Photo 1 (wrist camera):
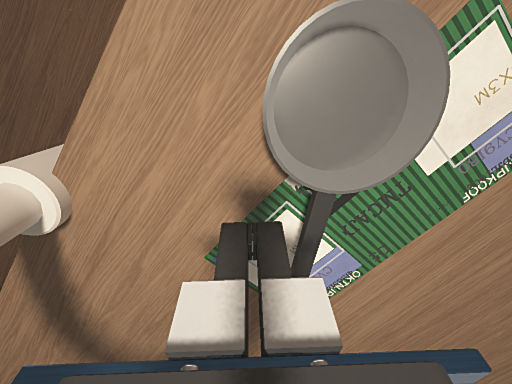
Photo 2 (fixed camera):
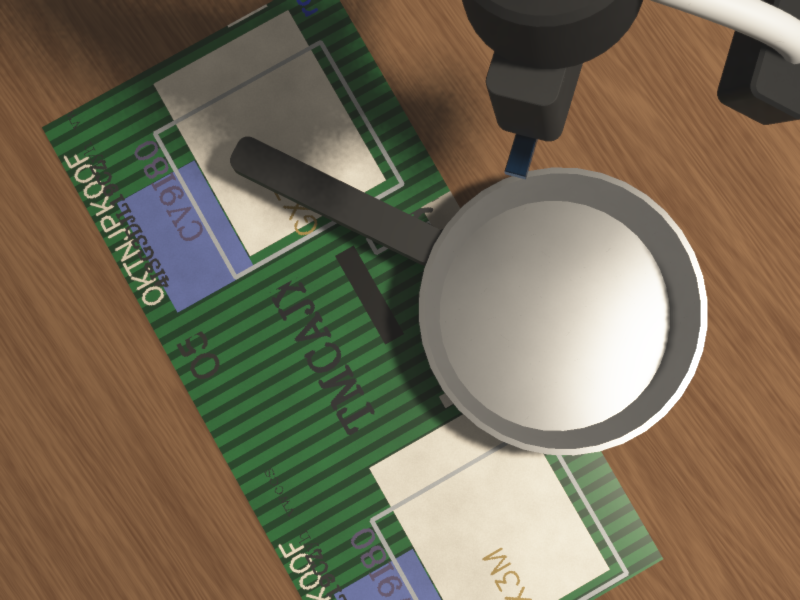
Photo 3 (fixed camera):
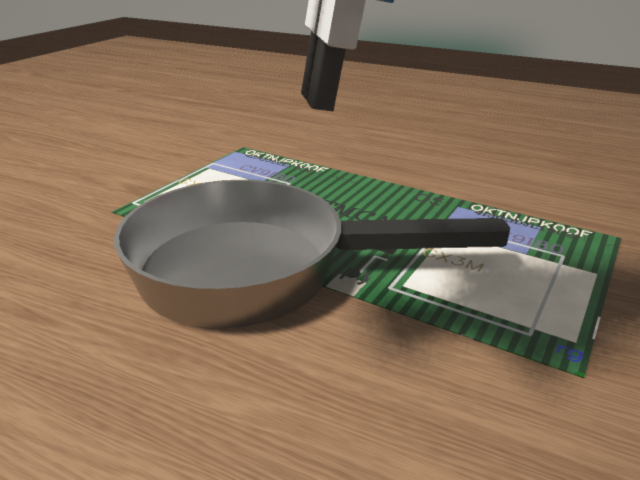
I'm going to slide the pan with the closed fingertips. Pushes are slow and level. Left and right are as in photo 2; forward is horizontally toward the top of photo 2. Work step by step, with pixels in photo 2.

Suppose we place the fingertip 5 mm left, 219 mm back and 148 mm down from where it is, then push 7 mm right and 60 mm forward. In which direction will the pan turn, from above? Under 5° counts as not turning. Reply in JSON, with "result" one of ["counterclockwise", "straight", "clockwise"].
Center of mass: [543, 306]
Path: [524, 504] to [534, 403]
Looking along the push, its line passes 1 mm right of the center of mass.
That leaves almost no lever to turn it.
Answer: {"result": "straight"}
